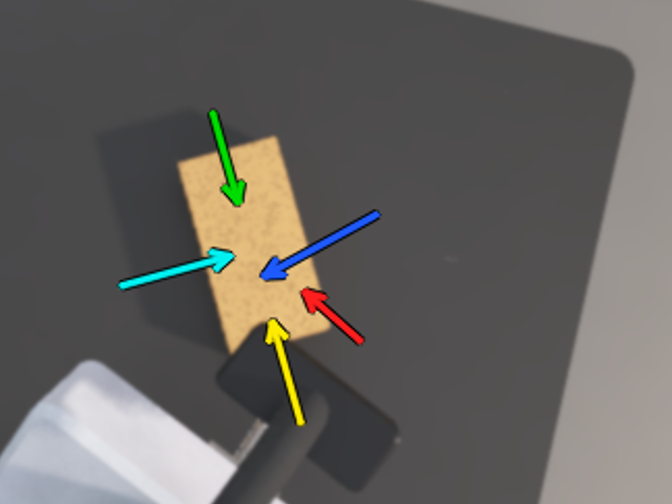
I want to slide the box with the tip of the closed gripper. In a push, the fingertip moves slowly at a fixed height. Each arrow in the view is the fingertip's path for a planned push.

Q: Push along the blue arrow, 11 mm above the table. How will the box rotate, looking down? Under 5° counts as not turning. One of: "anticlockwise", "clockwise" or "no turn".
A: clockwise
